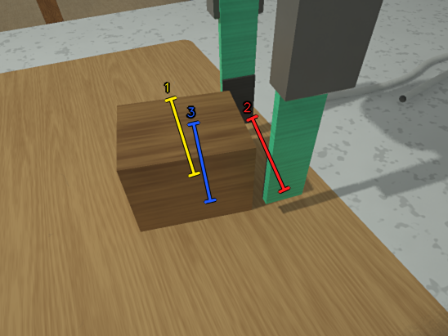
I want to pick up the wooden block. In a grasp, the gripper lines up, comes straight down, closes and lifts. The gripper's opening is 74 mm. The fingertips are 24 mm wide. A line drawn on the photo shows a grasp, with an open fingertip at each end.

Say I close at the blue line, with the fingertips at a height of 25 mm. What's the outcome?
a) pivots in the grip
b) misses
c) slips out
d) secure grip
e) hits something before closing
d
